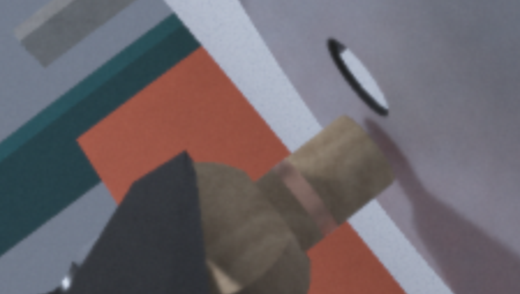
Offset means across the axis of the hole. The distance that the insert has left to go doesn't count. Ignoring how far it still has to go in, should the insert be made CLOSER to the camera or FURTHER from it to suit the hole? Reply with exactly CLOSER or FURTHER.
CLOSER

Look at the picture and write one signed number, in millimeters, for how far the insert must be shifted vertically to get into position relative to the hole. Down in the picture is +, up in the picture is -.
-9.8 mm

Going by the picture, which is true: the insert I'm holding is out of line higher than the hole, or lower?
lower

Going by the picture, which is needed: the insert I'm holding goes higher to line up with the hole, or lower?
higher
